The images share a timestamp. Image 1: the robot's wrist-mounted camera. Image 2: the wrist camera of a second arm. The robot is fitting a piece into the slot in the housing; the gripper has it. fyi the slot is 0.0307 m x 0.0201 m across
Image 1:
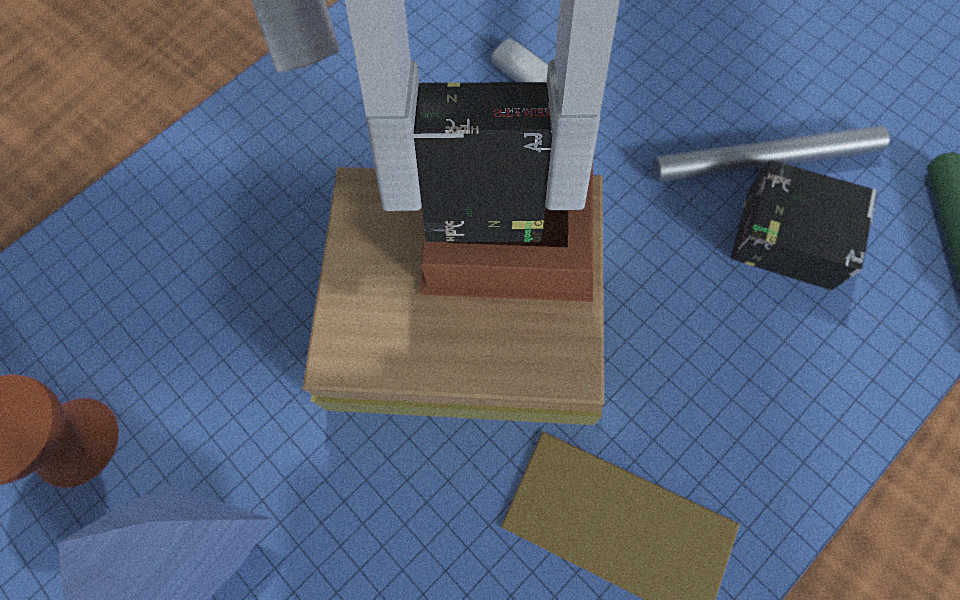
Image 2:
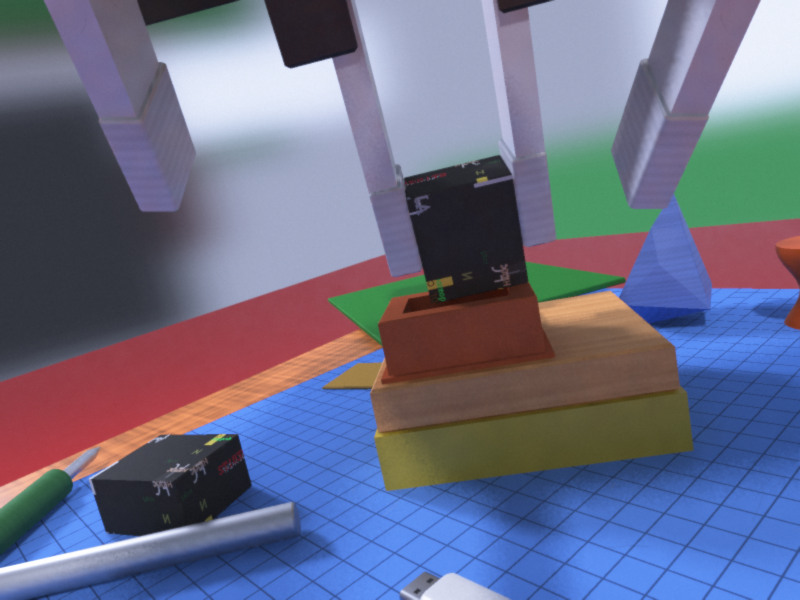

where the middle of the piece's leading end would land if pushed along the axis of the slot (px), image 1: (483, 223)

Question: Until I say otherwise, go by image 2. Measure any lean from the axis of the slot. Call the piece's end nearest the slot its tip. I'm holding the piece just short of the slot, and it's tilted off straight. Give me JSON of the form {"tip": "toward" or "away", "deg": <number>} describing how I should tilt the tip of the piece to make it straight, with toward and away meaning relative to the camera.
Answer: {"tip": "toward", "deg": 18}

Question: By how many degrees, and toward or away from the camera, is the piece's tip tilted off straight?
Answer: 18 degrees, away from the camera.
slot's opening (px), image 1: (509, 209)
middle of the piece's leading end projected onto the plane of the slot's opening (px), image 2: (477, 290)
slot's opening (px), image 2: (456, 296)
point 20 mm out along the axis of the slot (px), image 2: (444, 230)
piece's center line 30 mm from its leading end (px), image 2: (457, 186)
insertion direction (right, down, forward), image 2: [0.20, 0.96, 0.19]

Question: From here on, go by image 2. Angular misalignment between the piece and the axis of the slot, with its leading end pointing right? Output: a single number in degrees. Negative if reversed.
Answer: 1
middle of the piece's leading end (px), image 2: (475, 280)
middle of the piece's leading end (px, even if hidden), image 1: (483, 217)
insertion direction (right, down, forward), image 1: [0.04, 0.33, 0.94]
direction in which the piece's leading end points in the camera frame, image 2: [0.23, 0.85, 0.48]
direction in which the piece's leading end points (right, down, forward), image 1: [0.01, 0.61, 0.79]
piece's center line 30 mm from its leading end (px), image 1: (482, 117)

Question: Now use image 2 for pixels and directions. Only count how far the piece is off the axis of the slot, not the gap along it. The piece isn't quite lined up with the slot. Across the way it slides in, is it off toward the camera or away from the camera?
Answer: away

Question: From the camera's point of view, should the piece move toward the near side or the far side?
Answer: Toward the near side.
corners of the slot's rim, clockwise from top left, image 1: (453, 174), (568, 177), (568, 247), (447, 242)

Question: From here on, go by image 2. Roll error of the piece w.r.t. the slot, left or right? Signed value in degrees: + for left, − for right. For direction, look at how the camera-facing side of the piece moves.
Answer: -4

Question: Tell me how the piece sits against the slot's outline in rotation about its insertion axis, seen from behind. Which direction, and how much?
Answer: Counterclockwise, 4 degrees
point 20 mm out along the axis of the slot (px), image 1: (509, 168)
